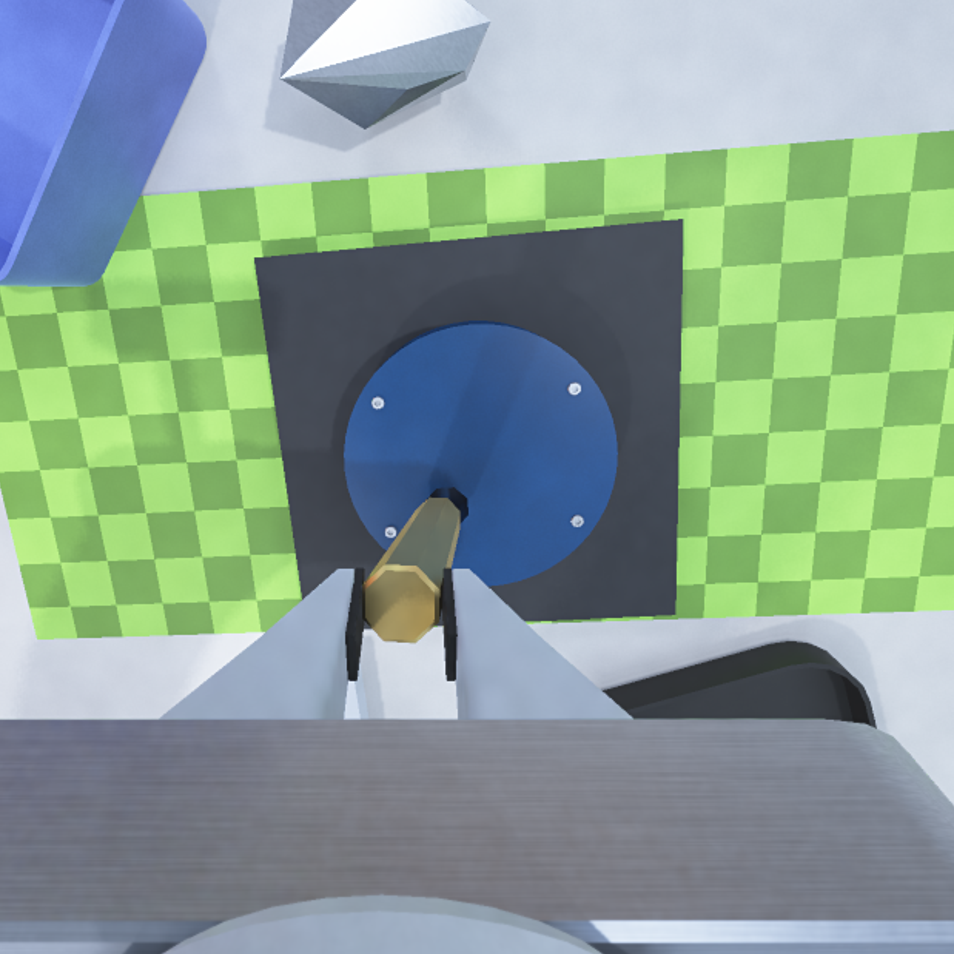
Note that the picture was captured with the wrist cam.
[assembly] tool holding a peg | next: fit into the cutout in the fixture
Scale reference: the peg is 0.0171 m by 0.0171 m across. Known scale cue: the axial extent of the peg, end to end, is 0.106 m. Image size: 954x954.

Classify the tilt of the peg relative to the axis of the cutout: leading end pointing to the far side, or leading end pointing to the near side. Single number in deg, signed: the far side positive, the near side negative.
11

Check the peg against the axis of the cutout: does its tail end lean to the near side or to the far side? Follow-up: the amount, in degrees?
near side, 11 degrees

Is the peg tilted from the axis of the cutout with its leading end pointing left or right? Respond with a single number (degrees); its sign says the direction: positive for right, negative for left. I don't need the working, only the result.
4

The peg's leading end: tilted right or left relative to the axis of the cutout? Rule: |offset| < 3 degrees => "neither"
right

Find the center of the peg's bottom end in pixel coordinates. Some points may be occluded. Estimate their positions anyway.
(438, 519)

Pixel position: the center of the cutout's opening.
(446, 508)

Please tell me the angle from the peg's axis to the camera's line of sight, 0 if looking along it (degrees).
11 degrees

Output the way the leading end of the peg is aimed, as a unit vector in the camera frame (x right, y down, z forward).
[0.11, -0.05, 0.99]

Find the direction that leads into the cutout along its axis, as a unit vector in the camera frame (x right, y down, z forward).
[0.05, -0.24, 0.97]

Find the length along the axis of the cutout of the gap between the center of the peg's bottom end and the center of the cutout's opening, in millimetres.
12.0 mm

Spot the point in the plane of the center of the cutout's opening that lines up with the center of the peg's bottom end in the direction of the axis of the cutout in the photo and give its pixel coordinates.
(438, 508)
